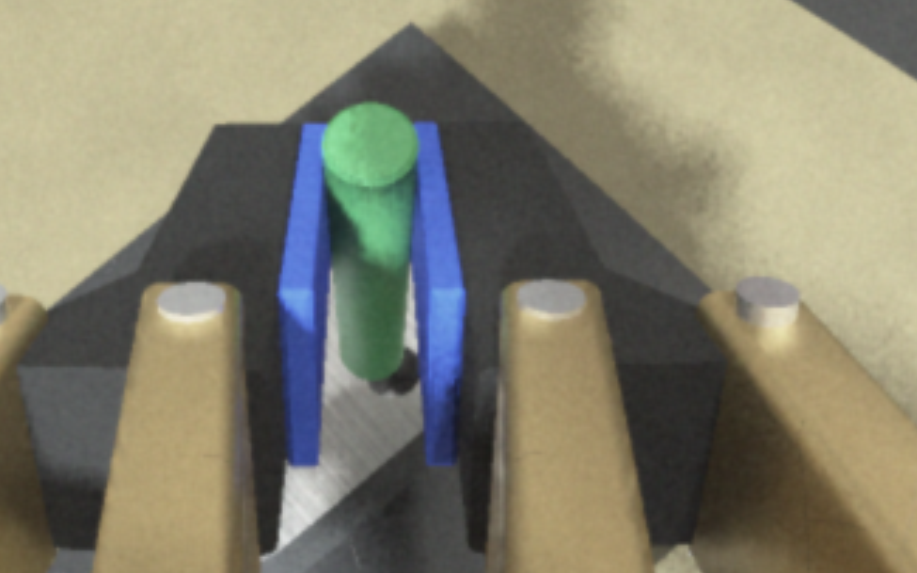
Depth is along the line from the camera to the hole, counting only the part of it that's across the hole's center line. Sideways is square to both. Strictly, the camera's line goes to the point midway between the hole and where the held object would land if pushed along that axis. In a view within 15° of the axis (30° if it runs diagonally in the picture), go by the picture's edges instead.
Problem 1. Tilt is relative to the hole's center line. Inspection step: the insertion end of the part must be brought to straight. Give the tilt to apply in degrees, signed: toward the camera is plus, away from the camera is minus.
3°

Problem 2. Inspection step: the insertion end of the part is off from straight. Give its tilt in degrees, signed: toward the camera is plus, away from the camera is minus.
-3°

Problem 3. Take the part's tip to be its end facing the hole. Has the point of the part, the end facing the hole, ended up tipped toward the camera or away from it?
Away from it

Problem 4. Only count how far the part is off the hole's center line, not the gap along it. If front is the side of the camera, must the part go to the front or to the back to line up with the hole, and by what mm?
To the back, 5 mm.

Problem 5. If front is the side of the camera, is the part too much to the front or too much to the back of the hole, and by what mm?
Too much to the front, 5 mm.

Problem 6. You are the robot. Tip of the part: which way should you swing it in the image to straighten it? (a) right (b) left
a

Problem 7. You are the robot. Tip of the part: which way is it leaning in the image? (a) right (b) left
b
